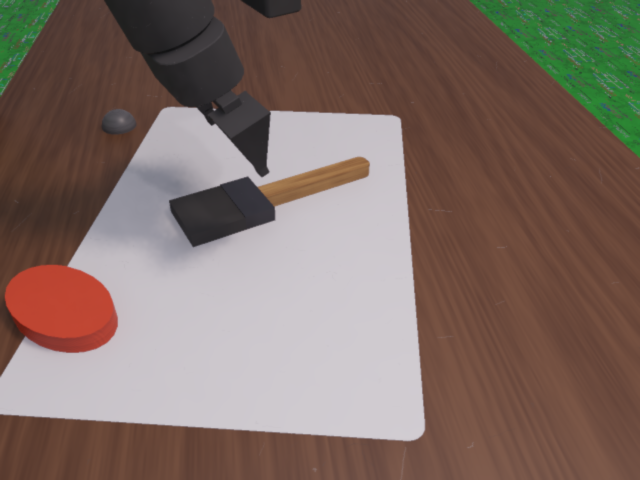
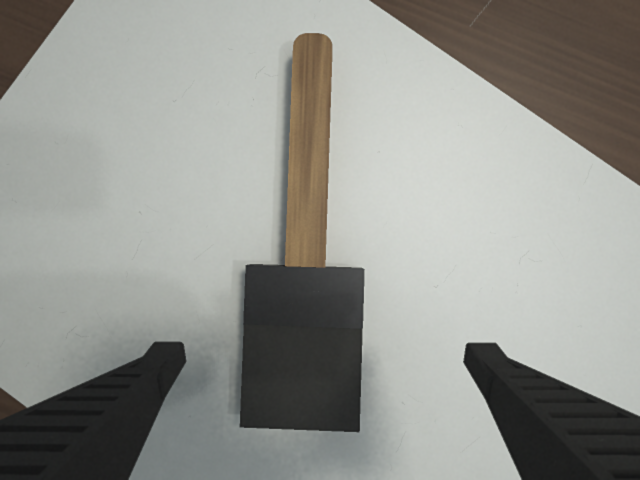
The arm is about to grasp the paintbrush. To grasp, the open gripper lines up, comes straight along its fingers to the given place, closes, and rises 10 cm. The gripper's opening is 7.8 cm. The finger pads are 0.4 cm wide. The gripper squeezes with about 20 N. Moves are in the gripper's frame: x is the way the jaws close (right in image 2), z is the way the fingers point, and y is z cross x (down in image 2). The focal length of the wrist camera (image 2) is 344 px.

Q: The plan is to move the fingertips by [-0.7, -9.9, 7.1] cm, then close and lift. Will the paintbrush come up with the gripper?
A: No.

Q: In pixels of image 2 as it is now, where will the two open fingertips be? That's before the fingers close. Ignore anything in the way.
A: [204, 23] and [405, 21]

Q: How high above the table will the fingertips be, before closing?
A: 3.4 cm

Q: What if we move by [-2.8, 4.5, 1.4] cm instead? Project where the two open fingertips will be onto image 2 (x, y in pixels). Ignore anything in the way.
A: [139, 432] and [354, 433]

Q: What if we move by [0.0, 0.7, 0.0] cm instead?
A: [188, 372] and [460, 373]

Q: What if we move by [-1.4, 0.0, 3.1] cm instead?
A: [180, 299] and [392, 299]

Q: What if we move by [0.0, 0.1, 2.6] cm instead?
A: [214, 308] and [434, 308]

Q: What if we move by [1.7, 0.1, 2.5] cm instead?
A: [261, 310] and [484, 311]

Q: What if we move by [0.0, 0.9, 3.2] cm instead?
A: [220, 318] and [427, 319]
